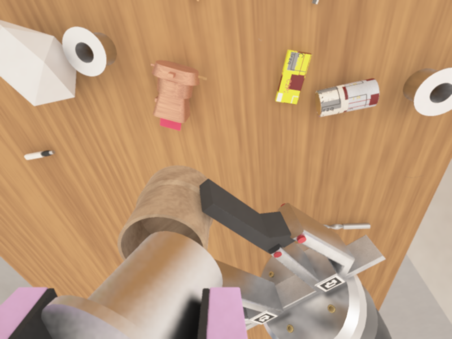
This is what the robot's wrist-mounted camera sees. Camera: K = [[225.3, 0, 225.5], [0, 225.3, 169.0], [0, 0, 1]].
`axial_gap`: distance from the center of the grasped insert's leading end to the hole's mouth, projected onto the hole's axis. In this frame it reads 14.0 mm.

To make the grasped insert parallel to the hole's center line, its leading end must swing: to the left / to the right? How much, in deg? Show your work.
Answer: Leading end at (180, 268)
20 mm back along its center line: (140, 328)
If it were straight, that would be at (165, 334)
The difference has a component of 26.2 px to the left
At about 4.0 px/mm, that's 26.2 / 4.0 = 6.6 mm
Its tail end leans asin(6.6 / 20) = 19° that way, so its leading end points to the right
=> 19 degrees left

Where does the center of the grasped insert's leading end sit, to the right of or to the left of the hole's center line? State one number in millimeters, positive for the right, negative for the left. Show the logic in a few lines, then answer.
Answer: Leading end at (180, 268), hole at (162, 250)
Gap along the axis ≈ 14.0 mm
Pushed straight in, it lands at (186, 238)
Its miss has a component of 20.1 px to the right
Scale that way ≈ 2.57 px/mm
Offset = 20.1 / 2.57 = 7.8 mm
=> 7.8

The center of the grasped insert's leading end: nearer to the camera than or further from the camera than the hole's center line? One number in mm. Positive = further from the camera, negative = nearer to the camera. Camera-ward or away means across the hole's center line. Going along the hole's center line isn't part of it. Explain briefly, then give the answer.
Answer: Leading end at (180, 268), hole at (162, 250)
Gap along the axis ≈ 14.0 mm
Pushed straight in, it lands at (186, 238)
Its miss has a component of 17.0 px nearer to the camera
Scale that way ≈ 1.92 px/mm
Offset = 17.0 / 1.92 = 8.9 mm
=> -8.9
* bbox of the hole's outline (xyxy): [120, 217, 203, 278]
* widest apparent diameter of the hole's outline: 83 px
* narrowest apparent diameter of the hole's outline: 61 px
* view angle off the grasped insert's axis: 57 degrees
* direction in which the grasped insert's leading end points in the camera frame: [0.34, -0.40, 0.85]
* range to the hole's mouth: 9.9 cm
